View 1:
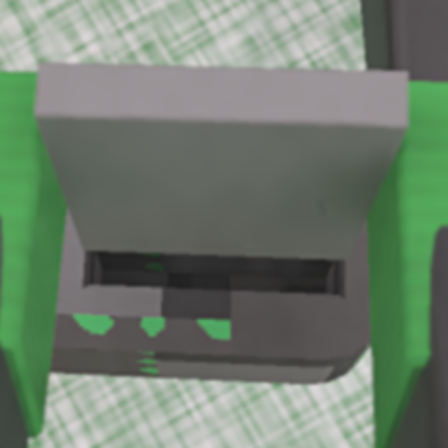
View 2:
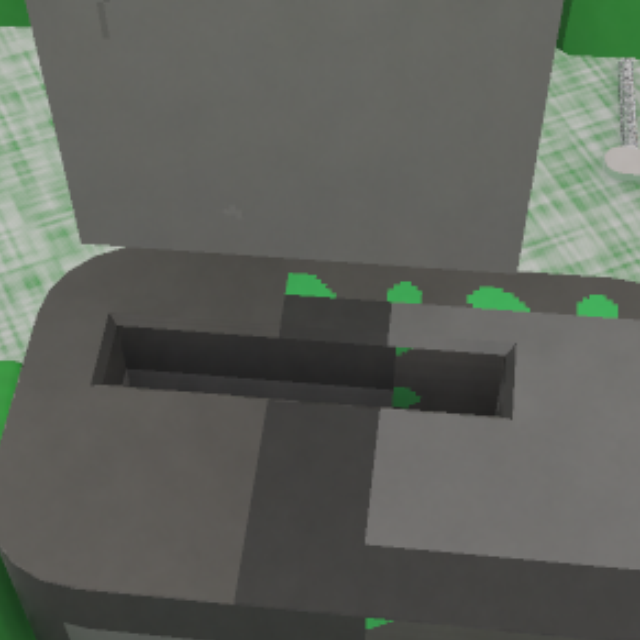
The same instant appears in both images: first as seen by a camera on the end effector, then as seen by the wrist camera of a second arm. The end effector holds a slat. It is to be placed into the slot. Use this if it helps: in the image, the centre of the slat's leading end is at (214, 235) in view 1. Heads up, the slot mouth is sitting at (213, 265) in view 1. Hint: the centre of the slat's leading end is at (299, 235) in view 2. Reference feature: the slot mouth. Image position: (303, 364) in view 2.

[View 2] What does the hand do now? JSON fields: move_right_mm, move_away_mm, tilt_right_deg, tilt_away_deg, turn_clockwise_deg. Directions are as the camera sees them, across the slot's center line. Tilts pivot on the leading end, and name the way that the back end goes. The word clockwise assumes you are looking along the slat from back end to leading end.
{"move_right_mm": 0.0, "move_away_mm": 0.0, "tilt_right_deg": 0, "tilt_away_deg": 0, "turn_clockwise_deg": 0}
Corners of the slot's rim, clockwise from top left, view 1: (91, 237), (339, 246), (339, 293), (88, 283)
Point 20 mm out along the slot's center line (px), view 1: (215, 212)
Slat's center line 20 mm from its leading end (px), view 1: (217, 170)
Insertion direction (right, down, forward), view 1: [0.06, 0.25, 0.97]
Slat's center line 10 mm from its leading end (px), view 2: (295, 100)
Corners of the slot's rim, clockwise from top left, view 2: (115, 319), (506, 349), (503, 411), (101, 379)
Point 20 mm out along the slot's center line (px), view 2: (296, 132)
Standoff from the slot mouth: 12.2 mm
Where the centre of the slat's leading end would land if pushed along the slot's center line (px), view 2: (303, 364)
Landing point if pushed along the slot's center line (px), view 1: (213, 265)

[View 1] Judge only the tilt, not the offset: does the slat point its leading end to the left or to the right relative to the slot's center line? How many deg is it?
0°
